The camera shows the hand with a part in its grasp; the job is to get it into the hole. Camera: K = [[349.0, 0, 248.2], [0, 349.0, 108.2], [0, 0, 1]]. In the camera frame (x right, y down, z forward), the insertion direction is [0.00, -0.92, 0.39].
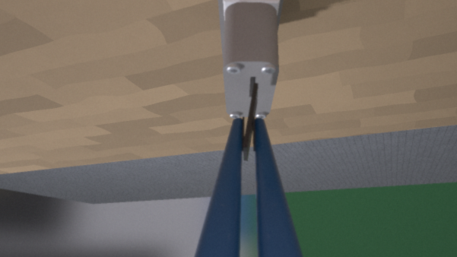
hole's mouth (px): (252, 87)
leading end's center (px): (255, 93)
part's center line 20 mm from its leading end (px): (249, 130)
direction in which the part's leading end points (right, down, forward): [0.16, -0.91, 0.38]
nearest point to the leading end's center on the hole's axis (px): (252, 102)
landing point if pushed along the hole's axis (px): (255, 78)
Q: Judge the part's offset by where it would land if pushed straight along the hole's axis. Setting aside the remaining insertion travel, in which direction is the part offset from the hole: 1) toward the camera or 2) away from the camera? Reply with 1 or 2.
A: 1
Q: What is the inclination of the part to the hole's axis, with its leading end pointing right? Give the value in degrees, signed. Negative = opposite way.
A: 9
